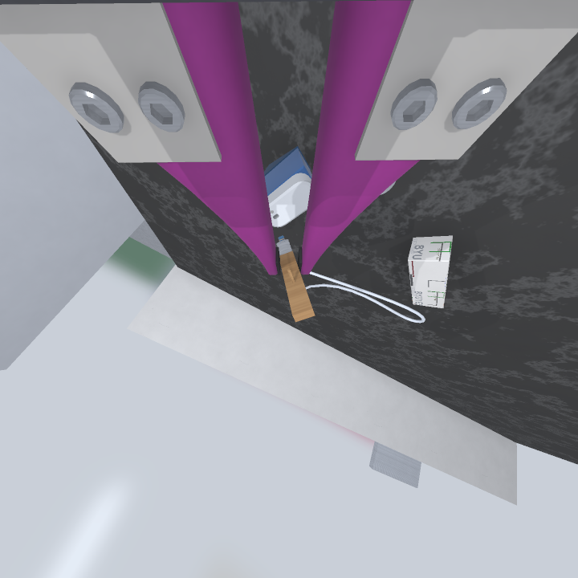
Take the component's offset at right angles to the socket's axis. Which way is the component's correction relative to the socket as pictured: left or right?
Left

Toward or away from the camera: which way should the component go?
Toward the camera

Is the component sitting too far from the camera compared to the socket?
Yes

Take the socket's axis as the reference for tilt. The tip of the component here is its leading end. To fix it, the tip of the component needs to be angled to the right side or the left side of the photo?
It needs to be angled to the right side.

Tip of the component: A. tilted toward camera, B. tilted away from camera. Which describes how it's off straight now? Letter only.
B
